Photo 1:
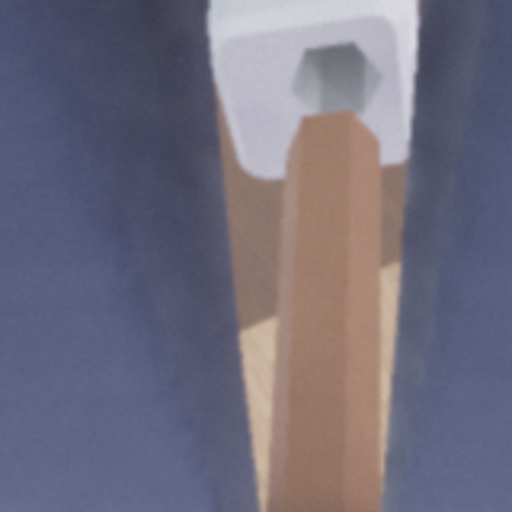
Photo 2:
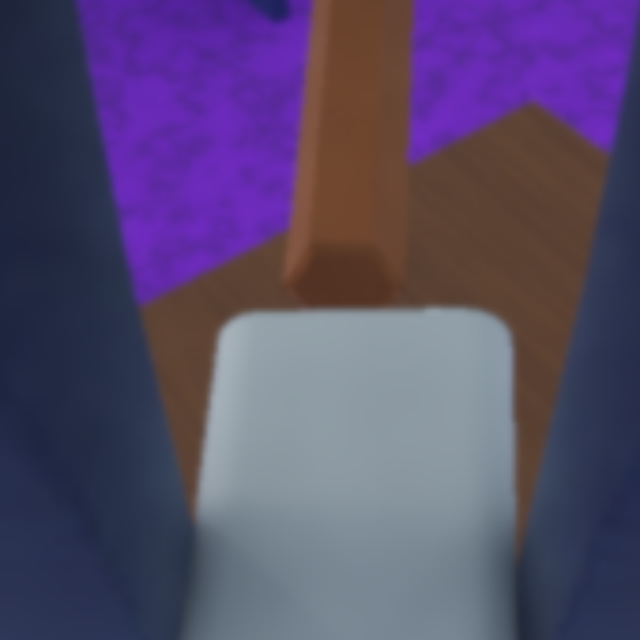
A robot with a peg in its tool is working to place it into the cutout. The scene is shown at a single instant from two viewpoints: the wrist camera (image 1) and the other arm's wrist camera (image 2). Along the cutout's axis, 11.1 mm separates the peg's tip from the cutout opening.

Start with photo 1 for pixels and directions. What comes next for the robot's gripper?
It's lined up and straight, so slide it straight in.
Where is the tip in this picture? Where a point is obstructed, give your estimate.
(333, 143)
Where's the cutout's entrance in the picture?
(335, 82)
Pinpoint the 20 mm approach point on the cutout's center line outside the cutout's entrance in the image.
(332, 196)
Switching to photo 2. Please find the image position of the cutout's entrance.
(336, 376)
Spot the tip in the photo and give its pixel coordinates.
(343, 289)
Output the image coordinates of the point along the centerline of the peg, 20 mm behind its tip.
(352, 153)
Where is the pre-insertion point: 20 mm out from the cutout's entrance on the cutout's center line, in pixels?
(347, 225)
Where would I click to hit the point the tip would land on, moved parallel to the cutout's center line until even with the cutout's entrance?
(337, 376)
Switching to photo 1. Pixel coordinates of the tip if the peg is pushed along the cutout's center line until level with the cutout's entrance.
(335, 82)
